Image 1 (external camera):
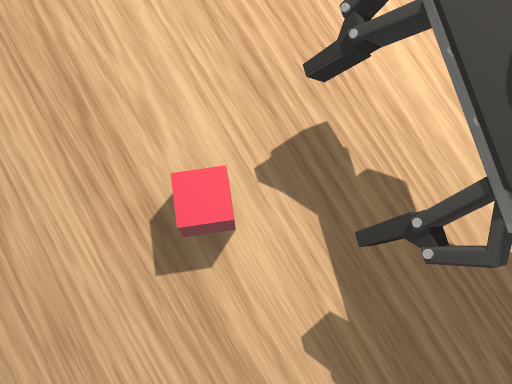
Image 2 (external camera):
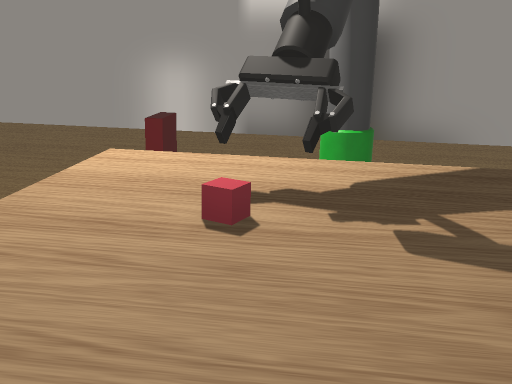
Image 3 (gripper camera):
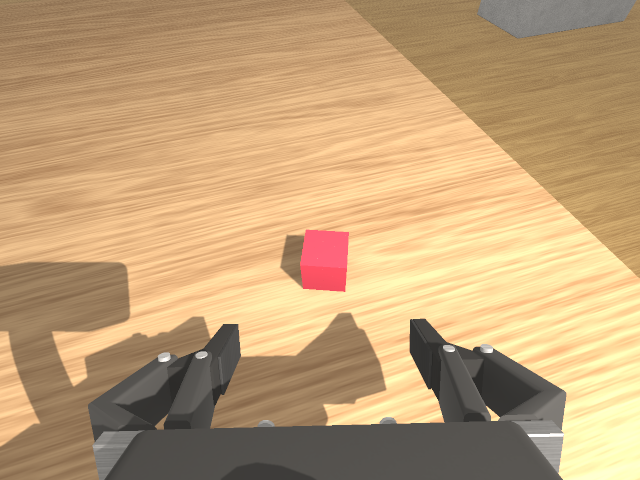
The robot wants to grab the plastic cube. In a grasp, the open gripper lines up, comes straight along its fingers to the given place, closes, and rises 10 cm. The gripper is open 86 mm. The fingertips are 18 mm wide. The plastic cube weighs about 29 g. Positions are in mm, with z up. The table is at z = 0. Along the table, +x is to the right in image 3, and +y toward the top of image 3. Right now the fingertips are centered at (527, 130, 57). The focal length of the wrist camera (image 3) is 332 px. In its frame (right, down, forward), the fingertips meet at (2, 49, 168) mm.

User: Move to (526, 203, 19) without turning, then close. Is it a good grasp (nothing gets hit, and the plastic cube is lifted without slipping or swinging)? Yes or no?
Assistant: Yes

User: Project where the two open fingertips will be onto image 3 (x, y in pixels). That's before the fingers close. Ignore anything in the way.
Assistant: (263, 263) and (381, 260)

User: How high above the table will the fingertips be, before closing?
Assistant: 19 mm

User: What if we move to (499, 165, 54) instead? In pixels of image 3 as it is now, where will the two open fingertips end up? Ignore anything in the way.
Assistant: (202, 284) and (350, 280)

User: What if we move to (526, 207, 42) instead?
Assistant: (259, 238) and (384, 235)

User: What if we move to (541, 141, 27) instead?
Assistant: (276, 340) and (420, 336)

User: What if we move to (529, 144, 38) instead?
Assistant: (253, 328) and (402, 324)

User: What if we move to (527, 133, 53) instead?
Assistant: (242, 336) and (407, 332)

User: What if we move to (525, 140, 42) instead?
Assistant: (244, 332) and (397, 328)

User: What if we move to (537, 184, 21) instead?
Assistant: (276, 284) and (400, 280)

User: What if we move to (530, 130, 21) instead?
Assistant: (258, 363) and (403, 359)
